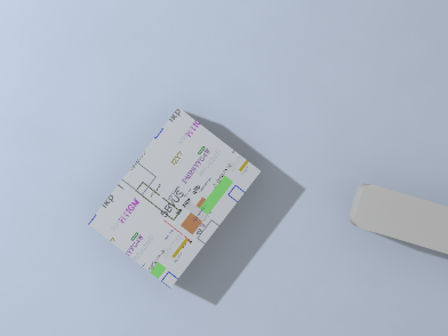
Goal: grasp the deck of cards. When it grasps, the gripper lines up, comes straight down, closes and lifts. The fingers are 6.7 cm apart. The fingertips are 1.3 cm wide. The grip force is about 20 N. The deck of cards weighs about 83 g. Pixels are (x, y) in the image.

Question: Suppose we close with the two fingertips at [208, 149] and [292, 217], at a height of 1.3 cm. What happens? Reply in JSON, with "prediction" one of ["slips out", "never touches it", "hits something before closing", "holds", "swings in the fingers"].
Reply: {"prediction": "hits something before closing"}
